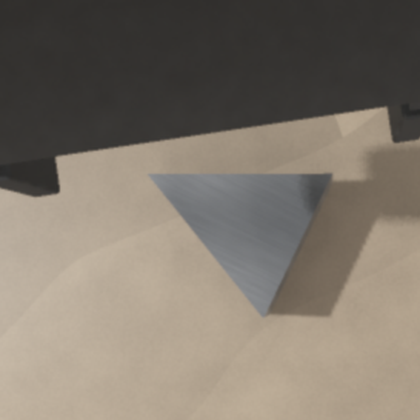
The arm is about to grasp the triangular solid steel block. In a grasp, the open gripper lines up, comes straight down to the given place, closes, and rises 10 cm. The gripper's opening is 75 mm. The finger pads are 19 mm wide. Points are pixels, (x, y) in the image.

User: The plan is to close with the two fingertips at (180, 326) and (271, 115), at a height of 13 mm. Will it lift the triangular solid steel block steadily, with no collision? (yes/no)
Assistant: yes
